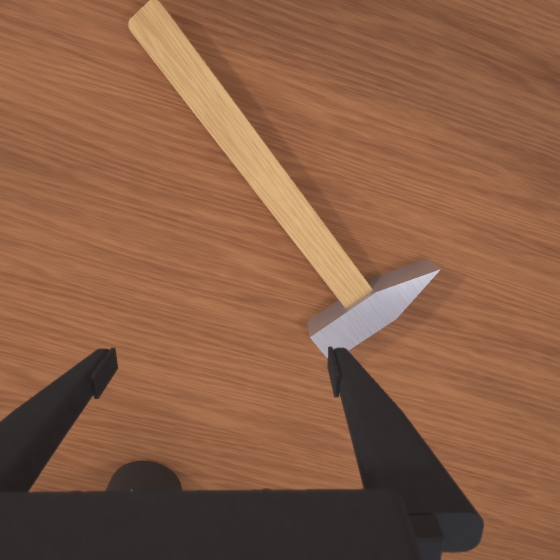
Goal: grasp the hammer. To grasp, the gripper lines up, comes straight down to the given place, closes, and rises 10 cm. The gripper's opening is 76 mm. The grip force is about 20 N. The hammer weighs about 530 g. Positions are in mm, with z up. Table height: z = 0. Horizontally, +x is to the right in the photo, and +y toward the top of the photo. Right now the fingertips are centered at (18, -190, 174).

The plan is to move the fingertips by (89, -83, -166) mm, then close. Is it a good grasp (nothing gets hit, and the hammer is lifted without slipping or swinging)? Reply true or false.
false

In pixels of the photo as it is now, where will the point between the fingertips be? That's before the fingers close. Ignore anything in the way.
(362, 342)
